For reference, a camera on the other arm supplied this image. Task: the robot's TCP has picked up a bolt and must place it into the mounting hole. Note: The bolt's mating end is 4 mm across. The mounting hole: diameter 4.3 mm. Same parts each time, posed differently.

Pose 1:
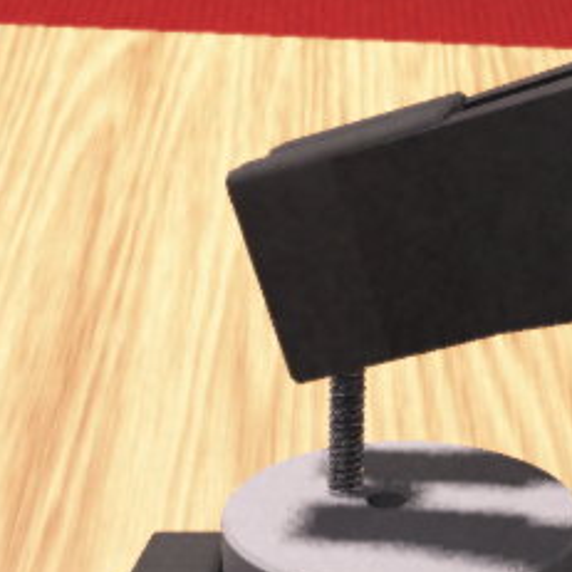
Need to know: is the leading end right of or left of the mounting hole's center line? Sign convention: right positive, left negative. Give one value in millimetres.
-4.3

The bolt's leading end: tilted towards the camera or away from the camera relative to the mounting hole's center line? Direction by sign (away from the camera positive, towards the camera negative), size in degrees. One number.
0

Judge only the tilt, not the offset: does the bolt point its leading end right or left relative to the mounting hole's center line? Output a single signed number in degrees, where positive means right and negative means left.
-2
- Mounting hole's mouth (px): (386, 500)
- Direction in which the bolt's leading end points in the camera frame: [-0.04, 0.94, 0.35]

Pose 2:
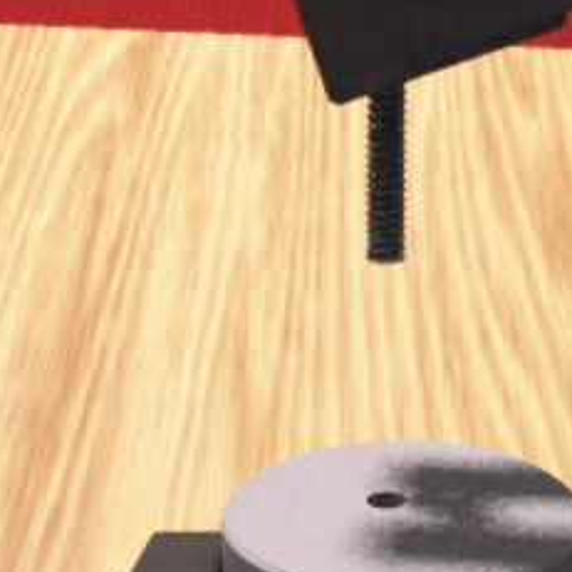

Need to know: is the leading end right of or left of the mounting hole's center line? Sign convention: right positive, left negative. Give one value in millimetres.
0.0

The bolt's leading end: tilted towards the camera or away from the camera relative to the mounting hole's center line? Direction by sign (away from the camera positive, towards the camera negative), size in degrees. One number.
2

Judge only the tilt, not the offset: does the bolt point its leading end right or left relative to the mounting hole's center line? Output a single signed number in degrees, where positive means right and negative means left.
-1
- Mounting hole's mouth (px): (386, 500)
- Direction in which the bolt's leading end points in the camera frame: [-0.02, 0.92, 0.38]

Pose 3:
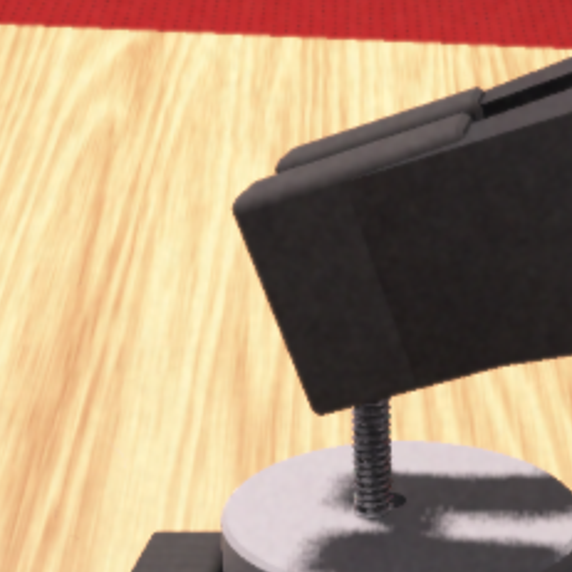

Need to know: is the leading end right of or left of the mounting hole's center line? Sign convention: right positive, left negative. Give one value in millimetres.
-1.3

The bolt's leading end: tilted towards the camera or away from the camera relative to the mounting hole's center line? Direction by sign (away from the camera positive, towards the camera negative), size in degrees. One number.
4

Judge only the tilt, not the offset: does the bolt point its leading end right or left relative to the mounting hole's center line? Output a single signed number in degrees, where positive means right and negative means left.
1
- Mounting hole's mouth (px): (386, 500)
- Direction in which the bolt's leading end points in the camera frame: [0.00, 0.91, 0.41]

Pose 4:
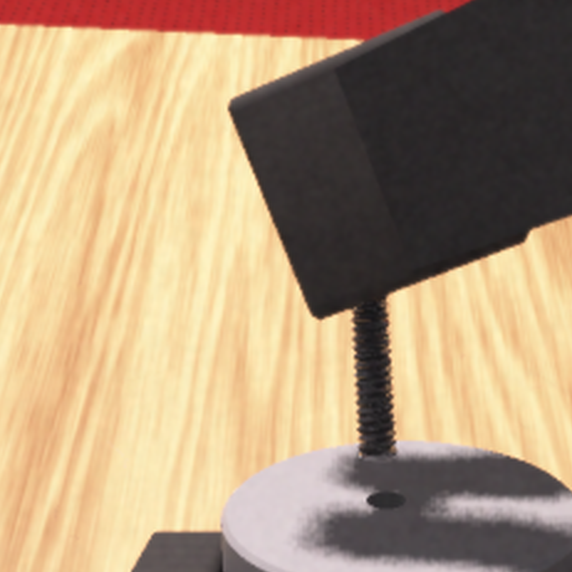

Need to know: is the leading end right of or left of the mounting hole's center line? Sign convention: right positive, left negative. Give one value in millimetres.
-0.8

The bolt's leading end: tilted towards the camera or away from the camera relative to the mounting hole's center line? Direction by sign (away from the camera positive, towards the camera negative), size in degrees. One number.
-8

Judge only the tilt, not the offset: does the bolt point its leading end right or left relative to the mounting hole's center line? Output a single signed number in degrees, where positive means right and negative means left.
3
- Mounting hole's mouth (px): (386, 500)
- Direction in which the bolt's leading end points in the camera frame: [0.05, 0.98, 0.22]

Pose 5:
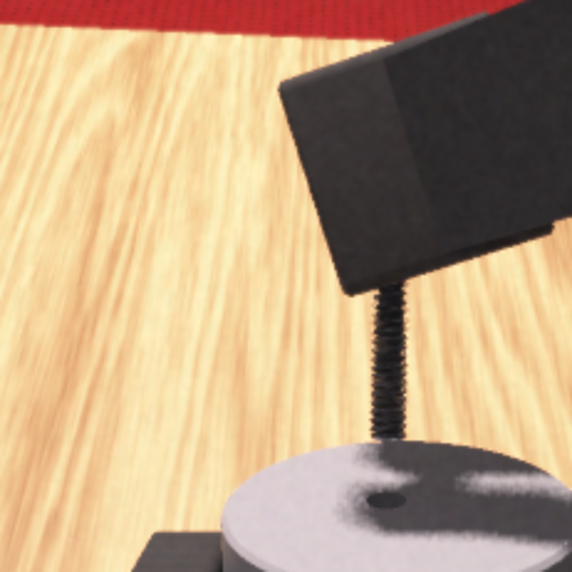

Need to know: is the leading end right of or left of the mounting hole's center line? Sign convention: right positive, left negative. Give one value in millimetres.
0.2

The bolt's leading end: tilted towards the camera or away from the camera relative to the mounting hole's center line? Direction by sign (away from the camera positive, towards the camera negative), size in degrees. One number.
-10

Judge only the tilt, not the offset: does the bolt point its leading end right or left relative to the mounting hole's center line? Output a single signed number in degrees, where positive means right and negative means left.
-1
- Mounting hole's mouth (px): (386, 500)
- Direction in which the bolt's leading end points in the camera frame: [-0.02, 0.99, 0.17]

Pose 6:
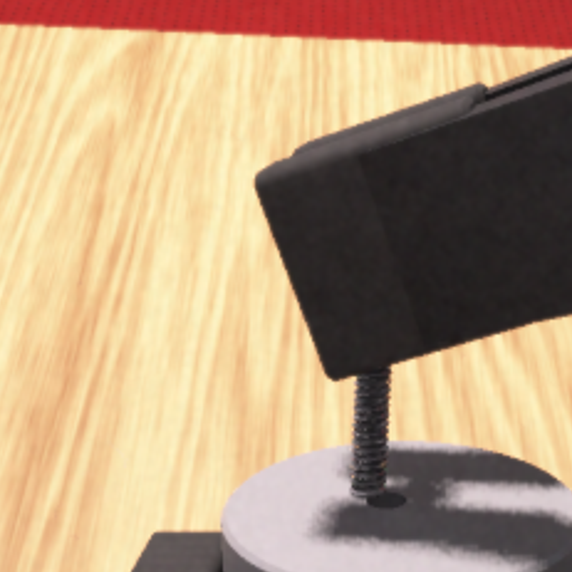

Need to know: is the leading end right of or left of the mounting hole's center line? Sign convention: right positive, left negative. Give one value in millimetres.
-2.0

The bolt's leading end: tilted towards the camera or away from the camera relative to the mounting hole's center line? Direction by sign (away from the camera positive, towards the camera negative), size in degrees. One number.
-1

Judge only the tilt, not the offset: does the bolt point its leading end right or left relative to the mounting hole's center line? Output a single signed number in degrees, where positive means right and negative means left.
-3
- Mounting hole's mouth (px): (386, 500)
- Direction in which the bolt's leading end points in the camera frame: [-0.06, 0.94, 0.32]

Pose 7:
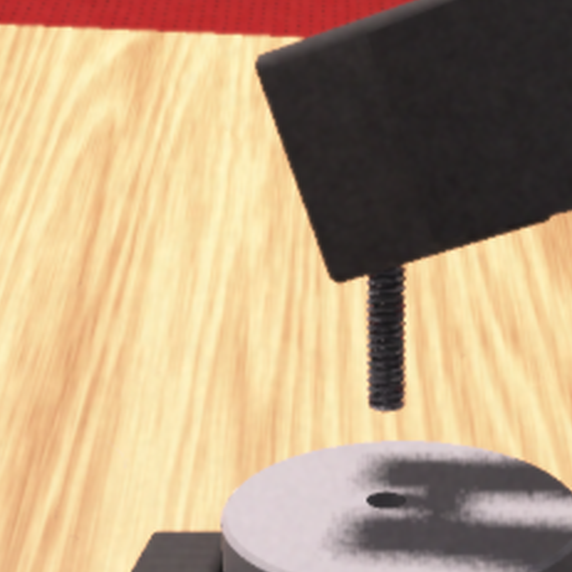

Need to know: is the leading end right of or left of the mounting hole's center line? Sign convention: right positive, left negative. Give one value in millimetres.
0.0

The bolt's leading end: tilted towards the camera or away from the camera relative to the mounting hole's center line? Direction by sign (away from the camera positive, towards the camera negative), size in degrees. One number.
0

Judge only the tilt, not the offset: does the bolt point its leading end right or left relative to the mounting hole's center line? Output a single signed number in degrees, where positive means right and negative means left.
0
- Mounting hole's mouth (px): (386, 500)
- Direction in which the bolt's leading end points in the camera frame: [-0.01, 0.94, 0.35]

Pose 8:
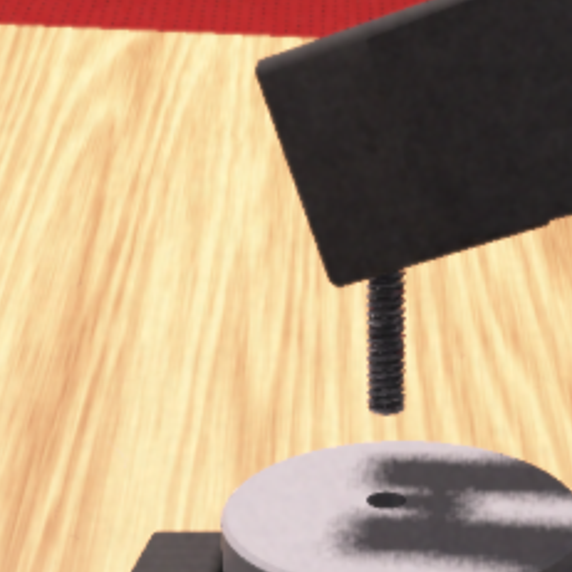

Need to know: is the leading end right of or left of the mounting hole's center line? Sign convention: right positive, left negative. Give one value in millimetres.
0.0

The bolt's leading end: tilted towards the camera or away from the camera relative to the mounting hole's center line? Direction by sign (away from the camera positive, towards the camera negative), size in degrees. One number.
0

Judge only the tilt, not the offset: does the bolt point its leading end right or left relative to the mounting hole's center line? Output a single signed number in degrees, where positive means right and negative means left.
0
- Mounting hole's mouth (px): (386, 500)
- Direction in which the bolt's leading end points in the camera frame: [-0.01, 0.94, 0.34]
